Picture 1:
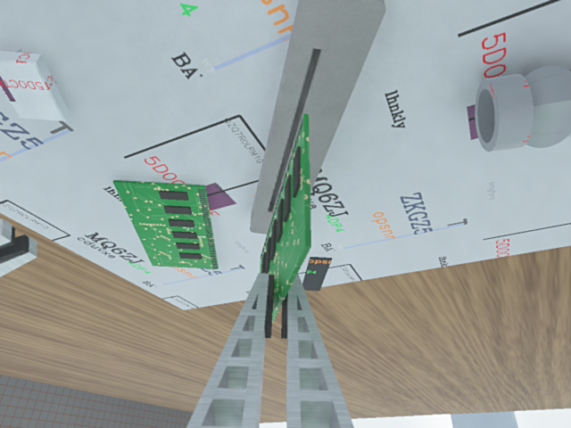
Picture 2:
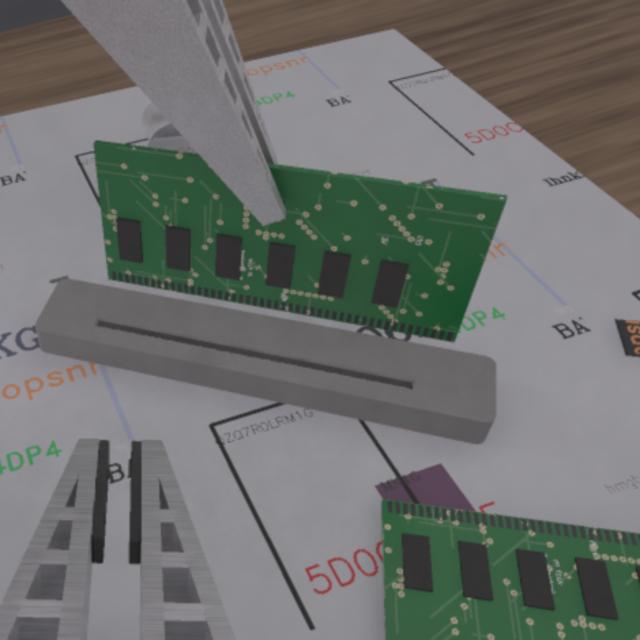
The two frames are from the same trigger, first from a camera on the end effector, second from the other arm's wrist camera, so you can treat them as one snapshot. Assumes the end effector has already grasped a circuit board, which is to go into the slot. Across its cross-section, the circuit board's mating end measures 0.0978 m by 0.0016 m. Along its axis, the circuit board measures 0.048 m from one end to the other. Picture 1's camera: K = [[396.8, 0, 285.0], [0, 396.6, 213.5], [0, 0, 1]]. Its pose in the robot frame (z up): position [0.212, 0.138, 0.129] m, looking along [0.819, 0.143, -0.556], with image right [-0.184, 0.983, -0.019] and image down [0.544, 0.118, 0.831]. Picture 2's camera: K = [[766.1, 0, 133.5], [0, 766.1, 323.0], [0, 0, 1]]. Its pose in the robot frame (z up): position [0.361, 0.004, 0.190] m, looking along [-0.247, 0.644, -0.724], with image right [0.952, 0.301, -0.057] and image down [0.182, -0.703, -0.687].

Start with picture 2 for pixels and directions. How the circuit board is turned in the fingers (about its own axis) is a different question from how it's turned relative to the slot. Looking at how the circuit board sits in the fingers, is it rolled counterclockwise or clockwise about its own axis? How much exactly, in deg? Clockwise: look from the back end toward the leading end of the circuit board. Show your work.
Across its leading end, its midline runs from (117, 279) to (444, 339)
Square in the fingers, that would run from (110, 299) to (443, 317)
So it's rolled about 10° clockwise
=> 10° clockwise

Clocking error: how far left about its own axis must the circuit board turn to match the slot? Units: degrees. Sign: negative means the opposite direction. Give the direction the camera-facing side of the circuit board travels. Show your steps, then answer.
Across its leading end, its midline runs from (117, 279) to (444, 339)
Matched to the slot, that would run from (117, 279) to (444, 339)
So it's rolled about 0°
=> 0

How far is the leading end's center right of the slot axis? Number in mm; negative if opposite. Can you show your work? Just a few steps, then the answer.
Leading end at (272, 307), slot at (246, 351)
Gap along the axis ≈ 23.1 mm
Pushed straight in, it lands at (266, 361)
Its miss has a component of 20.9 px right
Scale that way ≈ 3.3 px/mm
Offset = 20.9 / 3.3 = 6.3 mm
=> 6.3

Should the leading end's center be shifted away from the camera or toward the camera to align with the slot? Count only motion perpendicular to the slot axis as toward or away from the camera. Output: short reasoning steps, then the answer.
Picture 2: leading end at (272, 307), slot at (246, 351)
Picture 1: leading end at (278, 202), slot at (288, 150)
Let g be the gap along the axis, d the offset away from picture 2's camera, and s the offset to the right in picture 2
s ≈ 6.3 mm
In picture 2 it looks 12.8 mm out along the axis: 0.66 g + 0.75 d - 0.01 s = 12.8
In picture 1 it looks -3.5 mm across the axis (right is positive): 1.0 d - 0.05 s = -3.5
Solving: g = 23.1 mm, d = -3.2 mm
=> away
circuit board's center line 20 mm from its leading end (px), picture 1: (277, 244)
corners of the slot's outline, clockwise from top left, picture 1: (312, 53), (320, 54), (272, 211), (268, 210)
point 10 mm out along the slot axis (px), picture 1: (287, 168)
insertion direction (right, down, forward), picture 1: [0.02, -0.83, 0.56]
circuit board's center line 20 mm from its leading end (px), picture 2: (277, 254)
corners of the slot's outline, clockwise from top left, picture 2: (102, 319), (407, 380), (406, 386), (100, 325)
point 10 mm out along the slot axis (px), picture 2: (248, 329)
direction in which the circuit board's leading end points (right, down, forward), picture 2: [0.06, 0.69, 0.72]
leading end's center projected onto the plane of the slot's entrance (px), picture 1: (280, 159)

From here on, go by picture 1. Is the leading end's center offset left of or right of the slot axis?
left

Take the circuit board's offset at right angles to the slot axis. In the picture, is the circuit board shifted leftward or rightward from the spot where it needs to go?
It's shifted leftward.
